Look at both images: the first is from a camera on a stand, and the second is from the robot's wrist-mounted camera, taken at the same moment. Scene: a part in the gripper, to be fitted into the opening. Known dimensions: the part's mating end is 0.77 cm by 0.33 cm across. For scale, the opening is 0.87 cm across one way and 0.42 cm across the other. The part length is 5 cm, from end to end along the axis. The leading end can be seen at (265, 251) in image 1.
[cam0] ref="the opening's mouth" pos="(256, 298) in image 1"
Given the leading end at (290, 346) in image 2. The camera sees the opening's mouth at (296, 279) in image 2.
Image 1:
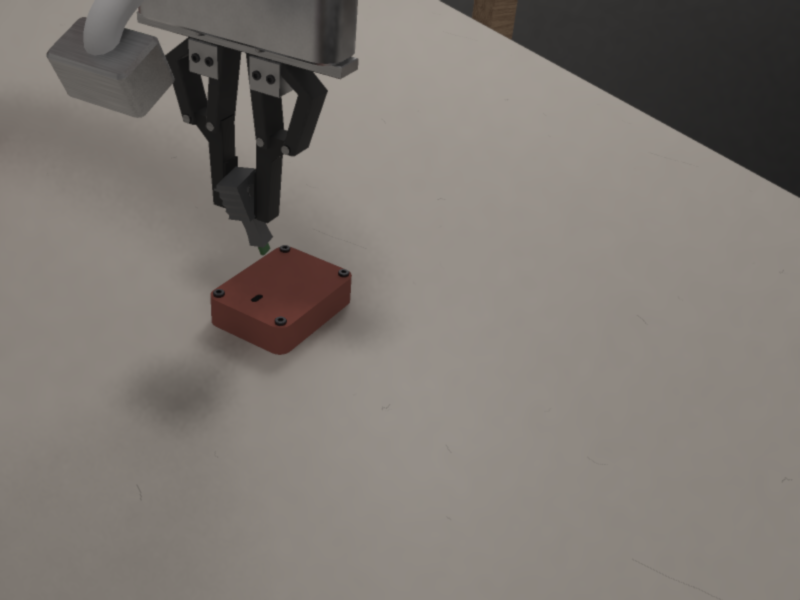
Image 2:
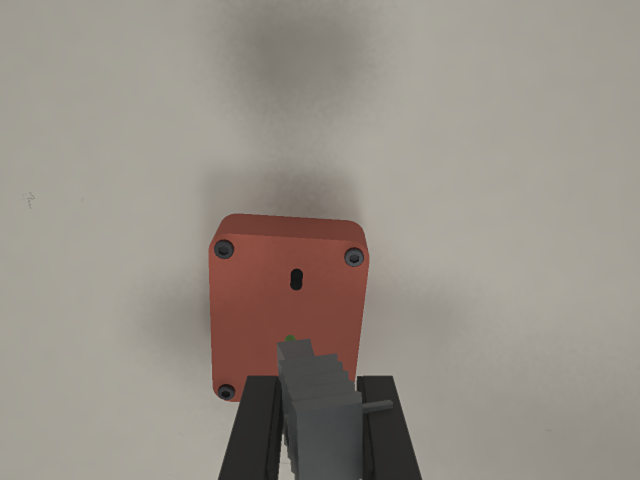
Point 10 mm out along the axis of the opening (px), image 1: (256, 283)
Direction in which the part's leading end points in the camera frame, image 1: [0.22, 0.75, 0.62]
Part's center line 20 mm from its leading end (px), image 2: (302, 377)
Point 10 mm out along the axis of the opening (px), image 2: (295, 294)
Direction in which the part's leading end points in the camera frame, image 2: [-0.22, -0.20, 0.95]
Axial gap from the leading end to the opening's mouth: 27.7 mm
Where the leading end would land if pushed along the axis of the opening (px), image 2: (294, 298)
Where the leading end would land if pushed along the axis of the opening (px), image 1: (265, 292)
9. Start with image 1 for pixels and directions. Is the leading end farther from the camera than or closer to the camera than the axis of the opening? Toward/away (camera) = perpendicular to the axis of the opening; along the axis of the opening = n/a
Farther
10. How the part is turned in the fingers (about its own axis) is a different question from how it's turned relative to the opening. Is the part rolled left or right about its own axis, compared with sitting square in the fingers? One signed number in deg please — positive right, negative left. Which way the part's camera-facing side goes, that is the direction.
1
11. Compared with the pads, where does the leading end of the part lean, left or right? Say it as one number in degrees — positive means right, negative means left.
13
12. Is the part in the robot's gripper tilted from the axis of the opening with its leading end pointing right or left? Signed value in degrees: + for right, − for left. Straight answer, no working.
18
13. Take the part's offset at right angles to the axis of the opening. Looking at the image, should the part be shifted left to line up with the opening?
Yes
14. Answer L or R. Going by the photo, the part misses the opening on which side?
R
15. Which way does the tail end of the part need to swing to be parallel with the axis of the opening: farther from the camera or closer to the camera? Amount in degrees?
3° farther
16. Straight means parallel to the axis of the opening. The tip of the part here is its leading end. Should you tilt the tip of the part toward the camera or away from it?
toward
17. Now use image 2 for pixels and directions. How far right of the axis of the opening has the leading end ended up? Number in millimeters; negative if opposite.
-0.1
